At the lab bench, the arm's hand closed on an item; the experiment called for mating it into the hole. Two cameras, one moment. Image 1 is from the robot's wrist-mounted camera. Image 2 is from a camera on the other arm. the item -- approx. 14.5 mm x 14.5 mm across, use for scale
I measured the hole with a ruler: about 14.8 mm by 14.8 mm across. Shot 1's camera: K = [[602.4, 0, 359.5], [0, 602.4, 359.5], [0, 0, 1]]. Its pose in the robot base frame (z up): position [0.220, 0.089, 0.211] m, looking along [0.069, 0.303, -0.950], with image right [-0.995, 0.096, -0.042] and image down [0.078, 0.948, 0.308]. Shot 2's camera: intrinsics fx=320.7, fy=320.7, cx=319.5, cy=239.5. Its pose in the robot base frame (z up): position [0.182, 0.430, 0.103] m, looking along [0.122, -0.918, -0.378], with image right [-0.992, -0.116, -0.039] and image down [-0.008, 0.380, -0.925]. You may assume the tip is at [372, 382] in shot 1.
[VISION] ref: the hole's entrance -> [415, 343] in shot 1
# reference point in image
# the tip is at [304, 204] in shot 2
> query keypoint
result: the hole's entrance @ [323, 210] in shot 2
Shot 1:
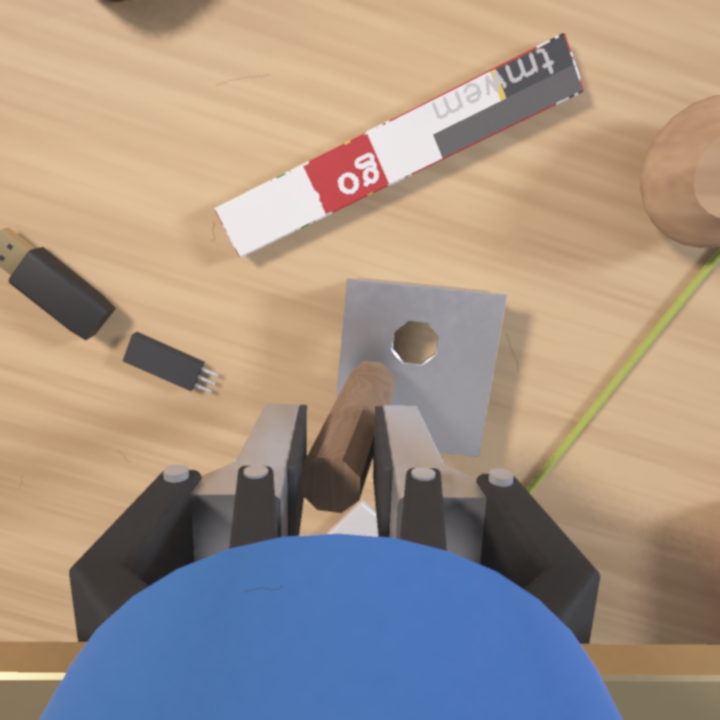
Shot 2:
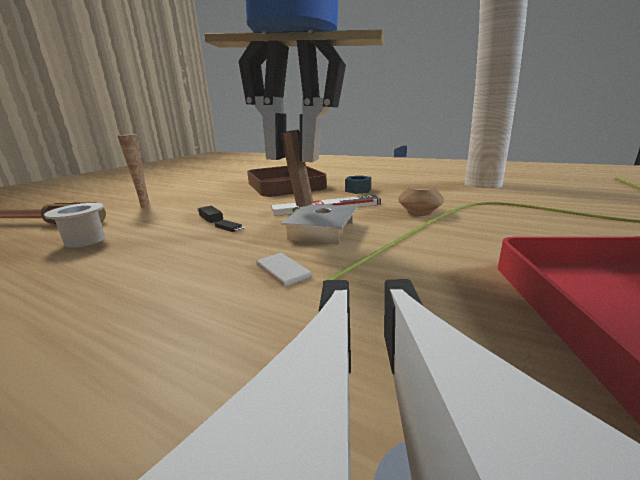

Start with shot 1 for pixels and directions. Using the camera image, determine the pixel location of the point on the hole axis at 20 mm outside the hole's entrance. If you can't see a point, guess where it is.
[418, 361]
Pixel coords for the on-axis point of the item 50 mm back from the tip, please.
[340, 458]
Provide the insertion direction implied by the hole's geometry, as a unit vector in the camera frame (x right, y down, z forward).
[0.04, -0.31, 0.95]
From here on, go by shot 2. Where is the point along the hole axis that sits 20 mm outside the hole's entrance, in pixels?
[322, 189]
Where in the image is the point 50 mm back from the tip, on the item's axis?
[292, 147]
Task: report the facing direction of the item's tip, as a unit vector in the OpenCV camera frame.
[0.18, 0.90, 0.39]
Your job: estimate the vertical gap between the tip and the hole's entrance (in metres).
0.009 m
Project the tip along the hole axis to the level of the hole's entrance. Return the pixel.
[305, 213]
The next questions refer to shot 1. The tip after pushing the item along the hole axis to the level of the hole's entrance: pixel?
[372, 373]
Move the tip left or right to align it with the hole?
right
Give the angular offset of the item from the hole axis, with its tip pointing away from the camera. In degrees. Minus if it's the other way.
-2
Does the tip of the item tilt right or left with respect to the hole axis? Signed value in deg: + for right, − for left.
8
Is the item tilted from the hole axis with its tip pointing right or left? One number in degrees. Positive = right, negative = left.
8
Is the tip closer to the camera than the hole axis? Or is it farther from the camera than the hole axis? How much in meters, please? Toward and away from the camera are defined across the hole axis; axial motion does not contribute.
farther, 0.010 m
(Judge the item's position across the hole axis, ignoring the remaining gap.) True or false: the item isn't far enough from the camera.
False
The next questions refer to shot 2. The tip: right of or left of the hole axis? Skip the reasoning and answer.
left
